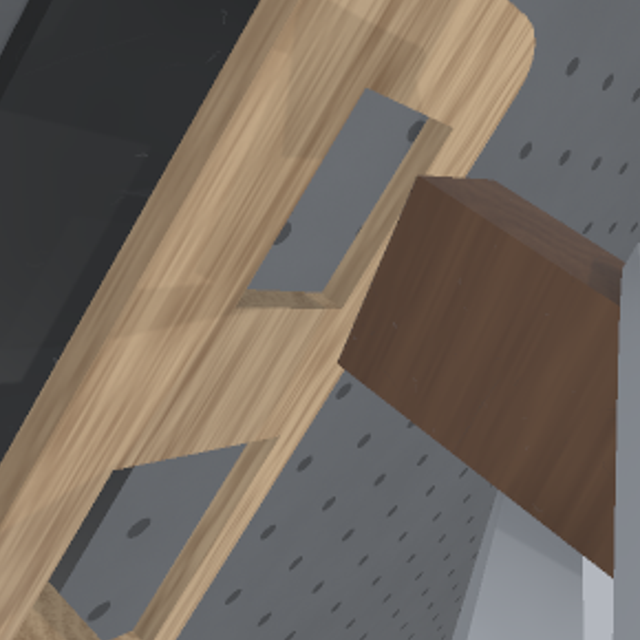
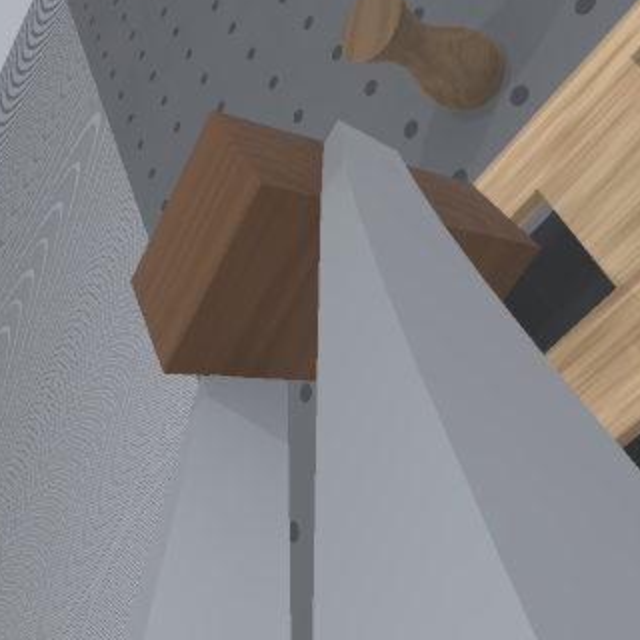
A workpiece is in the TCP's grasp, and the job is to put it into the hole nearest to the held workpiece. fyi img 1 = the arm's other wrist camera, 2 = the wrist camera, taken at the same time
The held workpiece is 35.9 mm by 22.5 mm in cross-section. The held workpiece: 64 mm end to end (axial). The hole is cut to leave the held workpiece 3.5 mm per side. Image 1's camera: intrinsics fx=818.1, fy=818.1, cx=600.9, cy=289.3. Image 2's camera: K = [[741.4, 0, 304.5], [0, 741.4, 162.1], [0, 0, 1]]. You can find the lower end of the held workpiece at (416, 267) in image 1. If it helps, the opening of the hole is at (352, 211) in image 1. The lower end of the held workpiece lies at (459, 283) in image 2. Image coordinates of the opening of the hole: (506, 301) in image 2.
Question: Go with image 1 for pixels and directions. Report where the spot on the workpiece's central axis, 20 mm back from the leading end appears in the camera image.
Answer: (503, 327)
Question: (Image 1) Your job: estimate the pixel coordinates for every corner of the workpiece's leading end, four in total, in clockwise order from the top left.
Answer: (416, 176), (489, 180), (416, 341), (338, 359)
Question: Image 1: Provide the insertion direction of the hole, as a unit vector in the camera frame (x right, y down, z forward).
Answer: [-0.78, -0.57, 0.26]
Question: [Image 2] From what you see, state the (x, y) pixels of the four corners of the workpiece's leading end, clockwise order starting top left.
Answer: (472, 186), (538, 247), (445, 384), (392, 313)
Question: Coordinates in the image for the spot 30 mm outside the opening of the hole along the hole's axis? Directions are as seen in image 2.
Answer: (411, 276)
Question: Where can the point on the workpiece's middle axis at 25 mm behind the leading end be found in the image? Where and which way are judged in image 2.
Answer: (369, 268)
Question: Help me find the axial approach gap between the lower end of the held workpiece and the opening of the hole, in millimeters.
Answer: 16.4
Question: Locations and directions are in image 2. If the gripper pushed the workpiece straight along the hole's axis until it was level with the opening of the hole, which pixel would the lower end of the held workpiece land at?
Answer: (508, 297)
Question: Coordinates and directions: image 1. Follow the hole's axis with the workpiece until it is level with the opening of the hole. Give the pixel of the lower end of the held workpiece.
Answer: (351, 216)
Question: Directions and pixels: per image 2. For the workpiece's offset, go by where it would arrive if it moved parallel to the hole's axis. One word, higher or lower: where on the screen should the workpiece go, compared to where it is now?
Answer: lower
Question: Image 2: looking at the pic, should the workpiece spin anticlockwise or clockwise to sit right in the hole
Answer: clockwise
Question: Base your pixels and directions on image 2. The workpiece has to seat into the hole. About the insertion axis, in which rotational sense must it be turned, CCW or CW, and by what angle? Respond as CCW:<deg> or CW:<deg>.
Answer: CW:9
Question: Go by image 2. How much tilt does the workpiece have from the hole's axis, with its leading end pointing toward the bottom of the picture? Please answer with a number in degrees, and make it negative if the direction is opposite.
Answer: -4
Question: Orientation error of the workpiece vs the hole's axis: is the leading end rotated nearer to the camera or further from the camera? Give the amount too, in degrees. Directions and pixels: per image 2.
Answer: 1 degree nearer
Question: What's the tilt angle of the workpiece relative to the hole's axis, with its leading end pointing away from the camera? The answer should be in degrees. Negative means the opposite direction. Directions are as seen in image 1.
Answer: +3
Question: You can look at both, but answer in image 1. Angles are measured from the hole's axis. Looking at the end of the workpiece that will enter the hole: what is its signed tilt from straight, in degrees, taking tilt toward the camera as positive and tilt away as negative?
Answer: -3°
